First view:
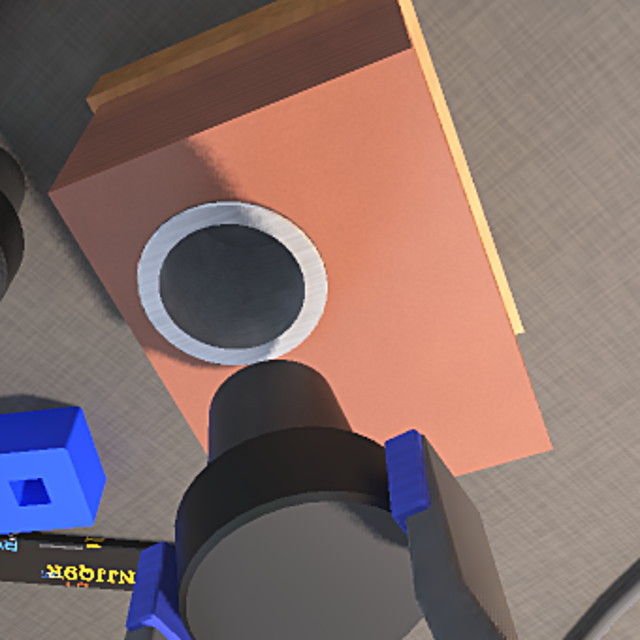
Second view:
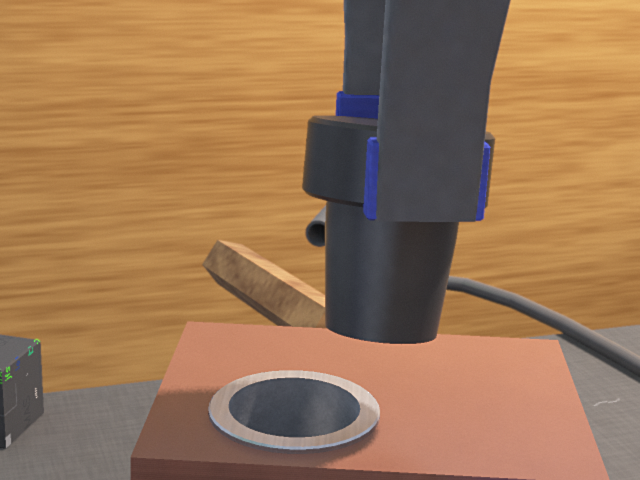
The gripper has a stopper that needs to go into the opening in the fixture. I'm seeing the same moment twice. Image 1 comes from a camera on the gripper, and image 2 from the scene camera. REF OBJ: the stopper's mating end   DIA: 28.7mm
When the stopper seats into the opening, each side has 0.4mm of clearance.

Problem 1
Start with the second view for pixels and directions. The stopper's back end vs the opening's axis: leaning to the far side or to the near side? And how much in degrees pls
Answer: 9.8° to the far side
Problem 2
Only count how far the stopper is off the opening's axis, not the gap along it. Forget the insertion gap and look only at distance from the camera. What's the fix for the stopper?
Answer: Move it toward the camera.
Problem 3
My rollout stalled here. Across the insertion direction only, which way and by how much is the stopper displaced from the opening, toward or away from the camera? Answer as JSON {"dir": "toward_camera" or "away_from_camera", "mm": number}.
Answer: {"dir": "away_from_camera", "mm": 1.5}
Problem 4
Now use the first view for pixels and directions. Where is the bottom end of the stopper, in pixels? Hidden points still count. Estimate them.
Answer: [272, 412]
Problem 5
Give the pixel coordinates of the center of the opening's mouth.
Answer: [231, 289]
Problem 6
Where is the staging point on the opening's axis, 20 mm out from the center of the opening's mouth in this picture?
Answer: [223, 346]
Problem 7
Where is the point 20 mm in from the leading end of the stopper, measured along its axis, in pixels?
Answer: [288, 482]
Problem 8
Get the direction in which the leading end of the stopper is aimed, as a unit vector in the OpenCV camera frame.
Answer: [-0.14, -0.51, 0.85]
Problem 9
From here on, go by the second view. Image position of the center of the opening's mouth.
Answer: [294, 405]
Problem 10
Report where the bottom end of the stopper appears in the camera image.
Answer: [380, 329]
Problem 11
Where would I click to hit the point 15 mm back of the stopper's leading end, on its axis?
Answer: [387, 262]
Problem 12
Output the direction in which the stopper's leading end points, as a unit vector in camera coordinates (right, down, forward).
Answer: [-0.09, 0.98, 0.15]
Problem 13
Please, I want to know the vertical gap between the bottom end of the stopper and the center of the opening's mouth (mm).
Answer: 18.7
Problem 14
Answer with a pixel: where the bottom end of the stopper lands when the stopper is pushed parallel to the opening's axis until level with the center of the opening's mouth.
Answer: [376, 406]
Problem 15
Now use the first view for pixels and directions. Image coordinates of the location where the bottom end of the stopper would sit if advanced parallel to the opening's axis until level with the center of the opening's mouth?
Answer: [276, 355]
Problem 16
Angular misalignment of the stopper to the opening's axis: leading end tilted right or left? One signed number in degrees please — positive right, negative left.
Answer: -10.0
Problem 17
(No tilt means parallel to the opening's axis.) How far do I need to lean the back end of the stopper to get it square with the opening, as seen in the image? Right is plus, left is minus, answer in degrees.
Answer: -10.0°
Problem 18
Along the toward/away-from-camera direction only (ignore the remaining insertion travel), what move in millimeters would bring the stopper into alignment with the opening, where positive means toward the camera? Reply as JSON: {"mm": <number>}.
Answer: {"mm": 15.2}
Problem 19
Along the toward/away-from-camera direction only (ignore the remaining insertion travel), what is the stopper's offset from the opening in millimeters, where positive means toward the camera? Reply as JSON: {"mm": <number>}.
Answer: {"mm": -15.2}
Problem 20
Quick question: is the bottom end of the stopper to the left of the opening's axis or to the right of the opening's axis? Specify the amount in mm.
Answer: 10.5 mm right
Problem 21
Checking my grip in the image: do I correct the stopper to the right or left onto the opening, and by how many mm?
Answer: Left, 10.5 mm
